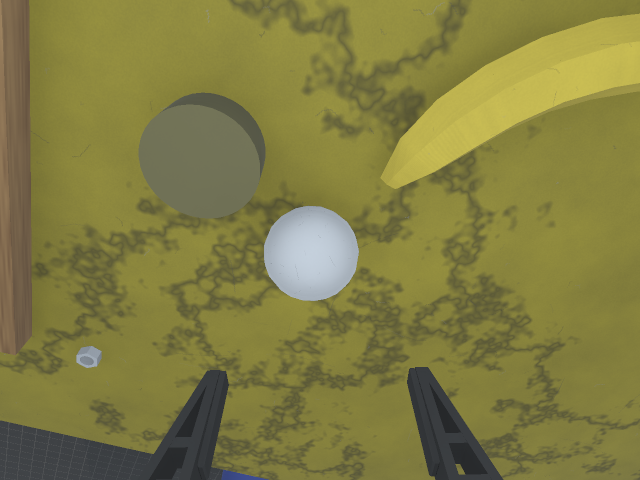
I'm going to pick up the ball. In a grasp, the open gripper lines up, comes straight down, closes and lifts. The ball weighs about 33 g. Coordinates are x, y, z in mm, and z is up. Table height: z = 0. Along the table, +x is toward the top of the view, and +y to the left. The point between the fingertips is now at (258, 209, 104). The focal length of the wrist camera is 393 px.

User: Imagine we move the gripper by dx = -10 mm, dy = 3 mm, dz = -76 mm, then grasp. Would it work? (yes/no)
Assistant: yes

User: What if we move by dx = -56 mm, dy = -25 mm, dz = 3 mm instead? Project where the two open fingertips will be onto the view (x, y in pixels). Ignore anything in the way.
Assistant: (309, 478) and (455, 475)

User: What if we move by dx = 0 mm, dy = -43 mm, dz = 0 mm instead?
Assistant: (364, 375) and (542, 373)
